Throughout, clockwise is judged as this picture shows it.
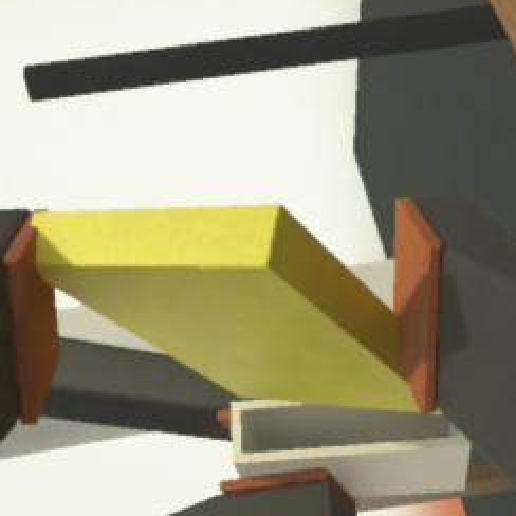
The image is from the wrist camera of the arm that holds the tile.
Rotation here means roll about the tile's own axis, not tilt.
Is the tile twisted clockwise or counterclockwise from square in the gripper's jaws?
clockwise
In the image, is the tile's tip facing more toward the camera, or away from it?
away
